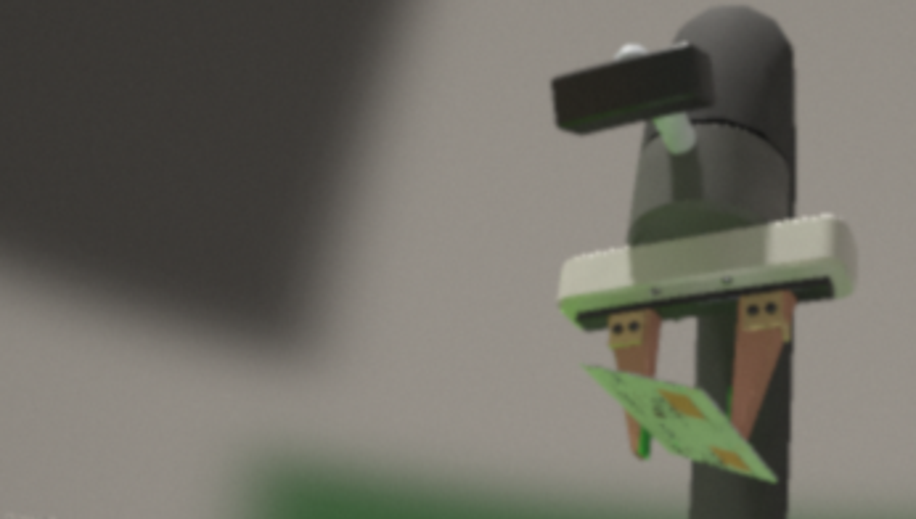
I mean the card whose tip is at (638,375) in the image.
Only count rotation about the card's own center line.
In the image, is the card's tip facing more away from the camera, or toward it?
Toward

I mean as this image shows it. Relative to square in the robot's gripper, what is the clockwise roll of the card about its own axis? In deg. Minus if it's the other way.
19

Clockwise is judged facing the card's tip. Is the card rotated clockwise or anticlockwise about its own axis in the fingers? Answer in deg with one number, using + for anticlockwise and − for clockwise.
-19

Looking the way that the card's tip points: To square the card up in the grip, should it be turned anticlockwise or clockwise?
Clockwise

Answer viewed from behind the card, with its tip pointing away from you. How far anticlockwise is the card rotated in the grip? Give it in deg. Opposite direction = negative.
19
